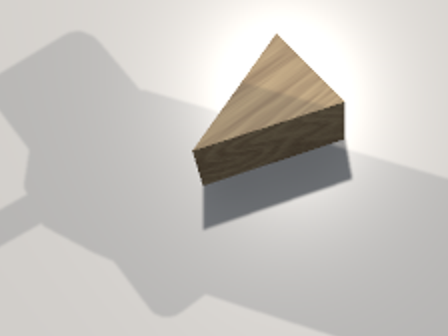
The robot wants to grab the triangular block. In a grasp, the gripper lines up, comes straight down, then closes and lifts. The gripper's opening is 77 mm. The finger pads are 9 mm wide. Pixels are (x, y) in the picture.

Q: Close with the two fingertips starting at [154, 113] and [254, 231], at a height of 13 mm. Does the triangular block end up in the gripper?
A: Yes.
